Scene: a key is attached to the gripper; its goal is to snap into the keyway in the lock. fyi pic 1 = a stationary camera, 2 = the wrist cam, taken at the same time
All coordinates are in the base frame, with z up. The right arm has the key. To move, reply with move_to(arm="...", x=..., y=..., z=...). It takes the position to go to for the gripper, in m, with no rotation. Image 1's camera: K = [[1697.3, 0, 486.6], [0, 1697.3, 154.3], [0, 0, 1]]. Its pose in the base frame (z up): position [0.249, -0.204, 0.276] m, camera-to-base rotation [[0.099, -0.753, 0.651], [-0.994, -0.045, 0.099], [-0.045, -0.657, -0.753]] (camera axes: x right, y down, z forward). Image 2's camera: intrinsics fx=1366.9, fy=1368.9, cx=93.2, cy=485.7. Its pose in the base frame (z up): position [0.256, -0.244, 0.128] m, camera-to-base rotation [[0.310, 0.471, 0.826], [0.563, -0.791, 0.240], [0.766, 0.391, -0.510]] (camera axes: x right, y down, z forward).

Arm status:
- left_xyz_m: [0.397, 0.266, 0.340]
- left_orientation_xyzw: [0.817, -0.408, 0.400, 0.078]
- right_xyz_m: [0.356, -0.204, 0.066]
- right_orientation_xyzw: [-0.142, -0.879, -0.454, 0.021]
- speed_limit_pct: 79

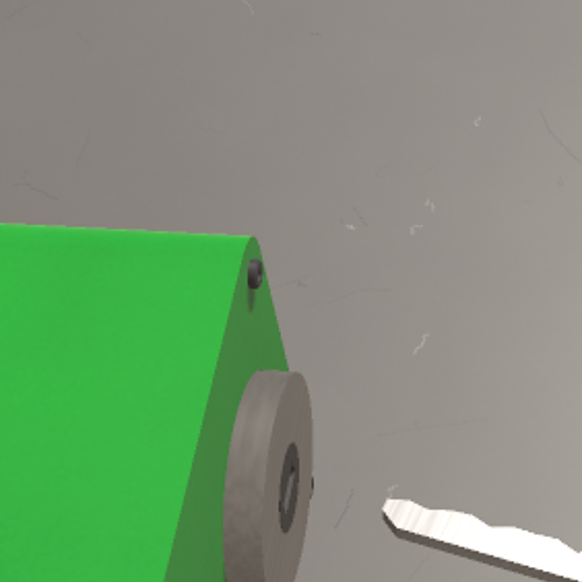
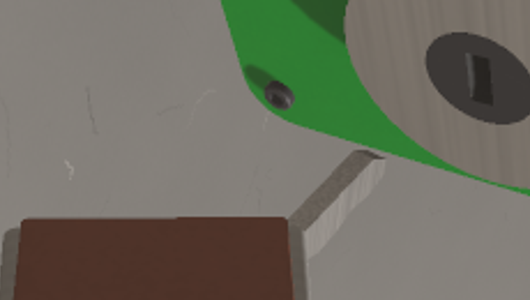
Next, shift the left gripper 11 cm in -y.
move_to(arm="left", x=0.397, y=0.156, z=0.340)
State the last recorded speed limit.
79%
